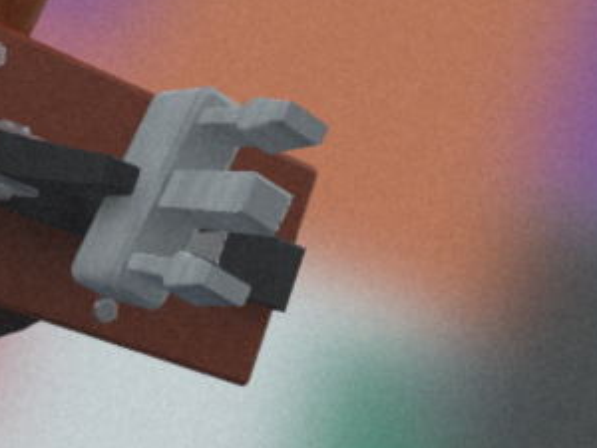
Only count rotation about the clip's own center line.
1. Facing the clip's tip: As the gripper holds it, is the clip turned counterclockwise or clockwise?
clockwise
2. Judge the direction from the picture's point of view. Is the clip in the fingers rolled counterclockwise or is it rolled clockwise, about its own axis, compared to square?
clockwise
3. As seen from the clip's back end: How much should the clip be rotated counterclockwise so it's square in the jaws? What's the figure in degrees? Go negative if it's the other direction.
-8.5
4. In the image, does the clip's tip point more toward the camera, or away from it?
toward
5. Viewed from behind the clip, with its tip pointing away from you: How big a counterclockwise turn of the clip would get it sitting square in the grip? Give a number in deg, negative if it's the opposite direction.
-8.5
